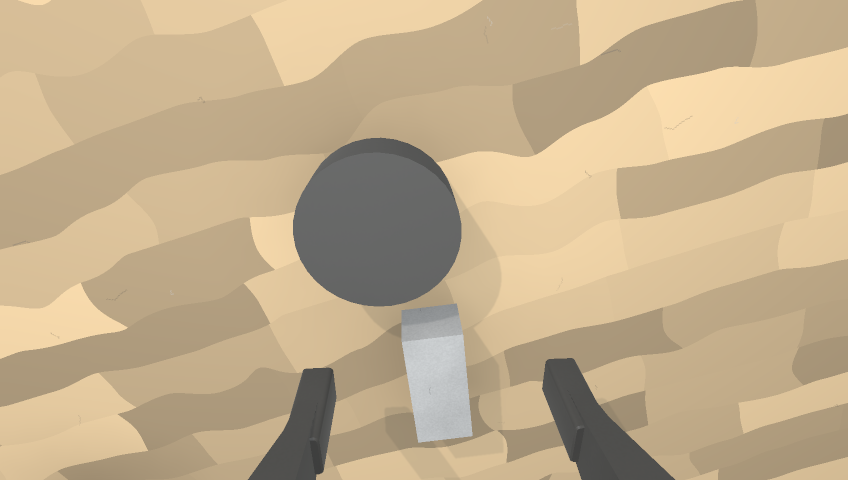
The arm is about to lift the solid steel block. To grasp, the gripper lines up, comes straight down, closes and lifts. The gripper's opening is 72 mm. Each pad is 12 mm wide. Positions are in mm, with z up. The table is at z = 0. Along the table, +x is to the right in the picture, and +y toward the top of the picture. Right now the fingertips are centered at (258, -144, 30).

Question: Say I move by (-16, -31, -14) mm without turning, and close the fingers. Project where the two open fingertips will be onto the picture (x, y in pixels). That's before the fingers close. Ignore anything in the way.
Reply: (305, 420) and (485, 412)

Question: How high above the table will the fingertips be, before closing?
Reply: 15 mm

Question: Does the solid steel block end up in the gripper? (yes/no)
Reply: yes

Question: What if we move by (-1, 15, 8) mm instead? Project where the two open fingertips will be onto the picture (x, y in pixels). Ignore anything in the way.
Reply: (323, 364) and (551, 355)

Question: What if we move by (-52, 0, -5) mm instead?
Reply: (186, 377) and (393, 369)

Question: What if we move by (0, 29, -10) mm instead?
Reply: (331, 296) and (544, 289)

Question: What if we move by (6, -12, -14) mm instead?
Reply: (357, 382) and (543, 374)
